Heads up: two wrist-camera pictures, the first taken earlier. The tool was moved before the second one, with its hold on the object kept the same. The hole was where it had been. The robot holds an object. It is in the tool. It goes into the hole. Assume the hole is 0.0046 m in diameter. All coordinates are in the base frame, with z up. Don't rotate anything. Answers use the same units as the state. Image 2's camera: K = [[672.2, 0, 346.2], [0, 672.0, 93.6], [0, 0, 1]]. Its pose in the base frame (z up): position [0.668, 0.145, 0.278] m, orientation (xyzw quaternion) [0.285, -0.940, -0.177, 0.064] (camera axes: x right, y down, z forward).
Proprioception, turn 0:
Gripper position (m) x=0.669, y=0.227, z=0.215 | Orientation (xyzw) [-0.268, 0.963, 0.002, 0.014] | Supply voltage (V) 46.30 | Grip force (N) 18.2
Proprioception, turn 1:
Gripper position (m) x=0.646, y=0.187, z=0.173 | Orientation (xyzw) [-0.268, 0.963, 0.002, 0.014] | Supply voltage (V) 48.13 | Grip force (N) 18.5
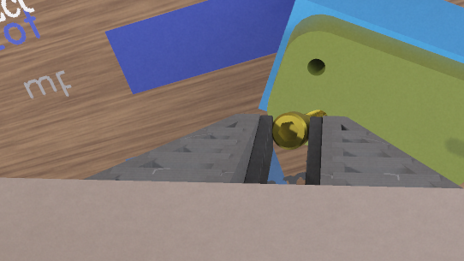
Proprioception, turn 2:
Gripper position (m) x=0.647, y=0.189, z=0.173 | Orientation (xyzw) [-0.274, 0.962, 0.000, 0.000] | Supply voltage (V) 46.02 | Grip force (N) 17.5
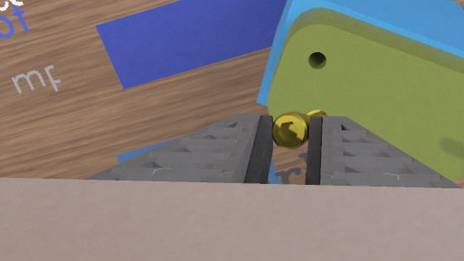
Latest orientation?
[-0.274, 0.962, 0.000, 0.000]
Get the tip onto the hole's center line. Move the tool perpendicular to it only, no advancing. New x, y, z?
x=0.648, y=0.190, z=0.173
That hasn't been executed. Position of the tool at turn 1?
x=0.646, y=0.187, z=0.173
